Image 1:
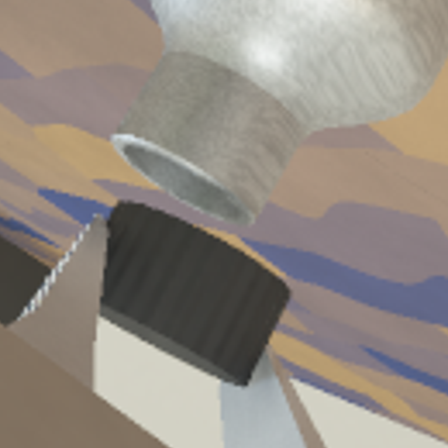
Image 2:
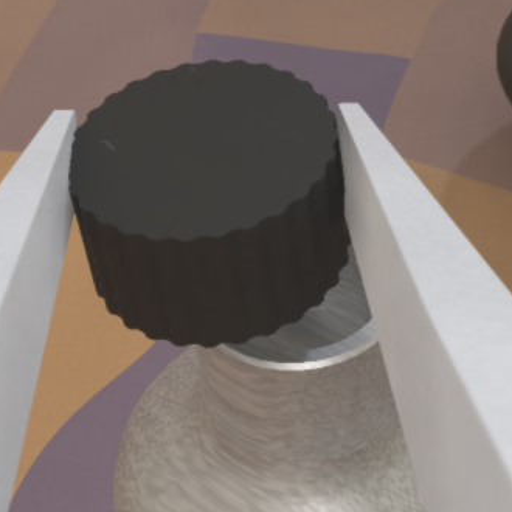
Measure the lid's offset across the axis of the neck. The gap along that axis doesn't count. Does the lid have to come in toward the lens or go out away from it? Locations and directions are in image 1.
in
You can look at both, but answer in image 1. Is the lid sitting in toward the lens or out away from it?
out
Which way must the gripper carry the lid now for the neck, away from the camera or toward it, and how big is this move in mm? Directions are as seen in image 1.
Toward the camera, 1 mm.
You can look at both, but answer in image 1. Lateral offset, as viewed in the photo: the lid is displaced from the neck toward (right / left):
Right
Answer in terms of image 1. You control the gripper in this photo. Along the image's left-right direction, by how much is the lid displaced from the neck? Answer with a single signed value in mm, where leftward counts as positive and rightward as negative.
-7 mm
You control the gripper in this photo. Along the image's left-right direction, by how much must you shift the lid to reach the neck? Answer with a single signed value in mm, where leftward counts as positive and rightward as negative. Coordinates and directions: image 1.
+7 mm
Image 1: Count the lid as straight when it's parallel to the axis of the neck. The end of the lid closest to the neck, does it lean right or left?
It leans left.
